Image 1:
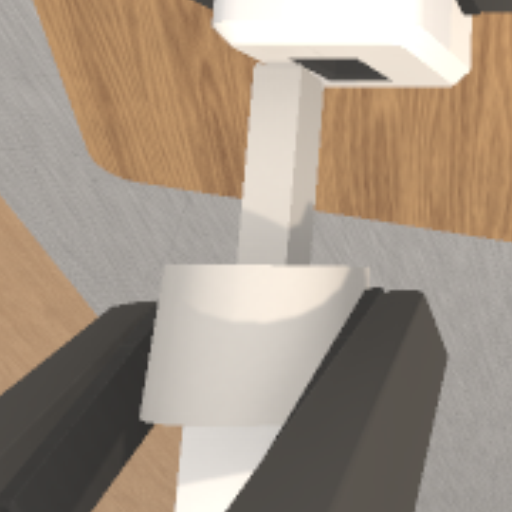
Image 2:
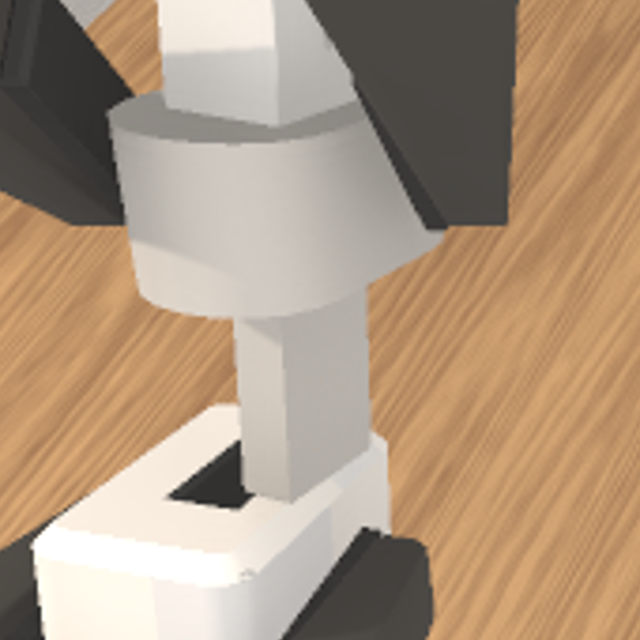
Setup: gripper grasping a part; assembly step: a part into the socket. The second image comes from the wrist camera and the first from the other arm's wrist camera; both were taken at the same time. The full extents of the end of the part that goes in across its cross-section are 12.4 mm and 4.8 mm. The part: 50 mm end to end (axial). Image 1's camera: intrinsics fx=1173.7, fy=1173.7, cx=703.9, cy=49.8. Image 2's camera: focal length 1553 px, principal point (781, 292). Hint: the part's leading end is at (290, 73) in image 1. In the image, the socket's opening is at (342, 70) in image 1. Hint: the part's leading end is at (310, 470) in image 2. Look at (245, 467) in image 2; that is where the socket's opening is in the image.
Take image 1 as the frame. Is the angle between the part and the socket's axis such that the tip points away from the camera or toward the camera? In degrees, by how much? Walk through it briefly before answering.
If it were straight, the part would be seen about 81° from end-on
It's seen about 81° from end-on
Its rear end leans 81 - 81 = 0°
Answer: 0°

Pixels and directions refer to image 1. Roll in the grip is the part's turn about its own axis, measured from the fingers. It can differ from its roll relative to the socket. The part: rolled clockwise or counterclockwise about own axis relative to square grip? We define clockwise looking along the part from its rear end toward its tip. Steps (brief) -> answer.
Across its tip, its midline runs from (269, 72) to (312, 74)
Square in the fingers, that would run from (272, 73) to (309, 72)
So it's rolled about 21° clockwise
Answer: Clockwise

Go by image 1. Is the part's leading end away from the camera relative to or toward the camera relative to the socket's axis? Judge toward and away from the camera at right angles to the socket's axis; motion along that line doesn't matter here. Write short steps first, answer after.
Image 1: tip at (290, 73), socket at (342, 70)
Image 2: tip at (310, 470), socket at (245, 467)
Let g be the gap along the axis, d the offset away from image 1's camera, and s the offset to the right in image 1
s ≈ -5.3 mm
In image 1 it looks 0.6 mm out along the axis: 0.99 g + 0.17 d = 0.6
In image 2 it looks 5.5 mm across the axis (right is positive): 0.77 d - 0.64 s = 5.5
Solving: g = 0.1 mm, d = 2.7 mm
Answer: Away

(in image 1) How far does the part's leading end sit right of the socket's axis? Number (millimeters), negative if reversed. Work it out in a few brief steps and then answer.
Tip at (290, 73), socket at (342, 70)
Gap along the axis ≈ 0.2 mm
Pushed straight in, it lands at (291, 71)
Its miss has a component of 51.4 px left
Scale that way ≈ 9.62 px/mm
Offset = 51.4 / 9.62 = 5.3 mm
Answer: -5.3

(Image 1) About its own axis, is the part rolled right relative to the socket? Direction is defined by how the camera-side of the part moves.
Yes
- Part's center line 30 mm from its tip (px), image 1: (268, 355)
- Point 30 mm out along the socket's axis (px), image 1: (325, 353)
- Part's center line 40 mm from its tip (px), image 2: (289, 36)
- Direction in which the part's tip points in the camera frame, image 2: [-0.07, 0.93, 0.35]
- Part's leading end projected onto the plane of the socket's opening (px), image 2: (310, 472)

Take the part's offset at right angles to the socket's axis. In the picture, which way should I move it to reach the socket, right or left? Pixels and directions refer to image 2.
left

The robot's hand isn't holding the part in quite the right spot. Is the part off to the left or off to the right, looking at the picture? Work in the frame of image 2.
It's off to the right.

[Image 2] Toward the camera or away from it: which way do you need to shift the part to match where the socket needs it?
Away

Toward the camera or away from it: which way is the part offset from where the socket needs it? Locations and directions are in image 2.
Toward
